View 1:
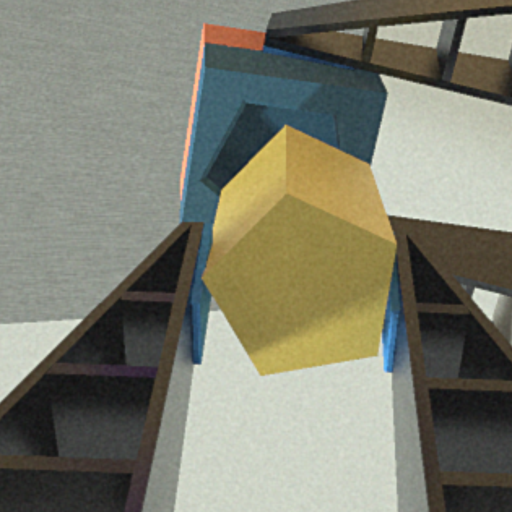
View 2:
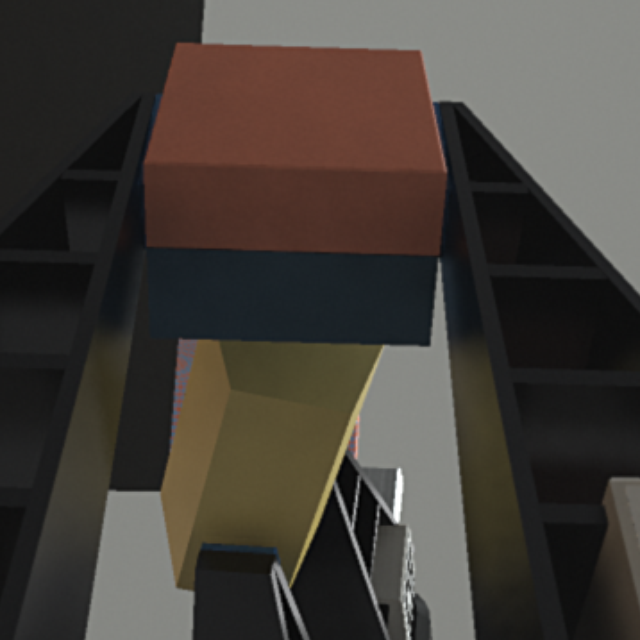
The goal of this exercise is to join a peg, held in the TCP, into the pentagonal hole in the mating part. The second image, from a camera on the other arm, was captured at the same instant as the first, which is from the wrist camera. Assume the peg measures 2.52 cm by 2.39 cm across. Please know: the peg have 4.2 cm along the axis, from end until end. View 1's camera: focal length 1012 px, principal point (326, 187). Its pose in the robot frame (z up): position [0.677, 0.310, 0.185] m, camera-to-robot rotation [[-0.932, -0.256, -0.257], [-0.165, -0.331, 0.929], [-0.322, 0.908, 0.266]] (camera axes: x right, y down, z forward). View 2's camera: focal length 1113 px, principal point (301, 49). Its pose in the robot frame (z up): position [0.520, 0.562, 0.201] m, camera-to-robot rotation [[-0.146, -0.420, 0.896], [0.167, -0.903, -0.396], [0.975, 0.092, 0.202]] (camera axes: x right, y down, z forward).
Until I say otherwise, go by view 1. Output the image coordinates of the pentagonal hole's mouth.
(281, 167)

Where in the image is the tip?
(299, 200)

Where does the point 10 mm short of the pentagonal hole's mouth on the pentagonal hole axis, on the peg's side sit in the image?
(286, 193)

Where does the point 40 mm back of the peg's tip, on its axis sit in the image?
(304, 284)

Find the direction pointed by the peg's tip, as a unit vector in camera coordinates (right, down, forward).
[-0.04, -0.26, 0.96]

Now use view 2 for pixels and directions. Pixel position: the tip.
(296, 338)

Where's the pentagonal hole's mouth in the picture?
(292, 262)

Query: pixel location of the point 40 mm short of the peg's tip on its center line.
(239, 522)

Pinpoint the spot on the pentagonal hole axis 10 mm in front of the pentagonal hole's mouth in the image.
(290, 324)

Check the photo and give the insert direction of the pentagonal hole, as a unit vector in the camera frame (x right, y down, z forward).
[0.03, -0.91, -0.42]

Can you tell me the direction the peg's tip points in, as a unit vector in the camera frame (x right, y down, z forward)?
[0.22, -0.83, -0.51]

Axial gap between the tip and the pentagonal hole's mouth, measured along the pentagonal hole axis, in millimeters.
10 mm

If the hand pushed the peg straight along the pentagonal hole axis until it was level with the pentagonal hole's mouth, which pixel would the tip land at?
(299, 274)

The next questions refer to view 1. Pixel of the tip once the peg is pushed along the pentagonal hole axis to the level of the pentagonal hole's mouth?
(294, 173)

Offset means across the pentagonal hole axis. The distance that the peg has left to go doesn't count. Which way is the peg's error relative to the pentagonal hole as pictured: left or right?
Right

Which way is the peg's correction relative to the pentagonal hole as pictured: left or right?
Left

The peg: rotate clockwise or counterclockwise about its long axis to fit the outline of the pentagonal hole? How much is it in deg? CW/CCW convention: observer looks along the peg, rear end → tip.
counterclockwise, 16°

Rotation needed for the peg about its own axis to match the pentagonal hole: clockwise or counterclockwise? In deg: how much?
counterclockwise, 16°

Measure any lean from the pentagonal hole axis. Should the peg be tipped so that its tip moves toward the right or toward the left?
Its tip should move toward the left.

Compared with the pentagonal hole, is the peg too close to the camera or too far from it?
Too far

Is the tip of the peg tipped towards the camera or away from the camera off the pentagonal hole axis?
away

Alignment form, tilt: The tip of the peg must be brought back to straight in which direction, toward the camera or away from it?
The tip must be brought back 13° toward the camera.
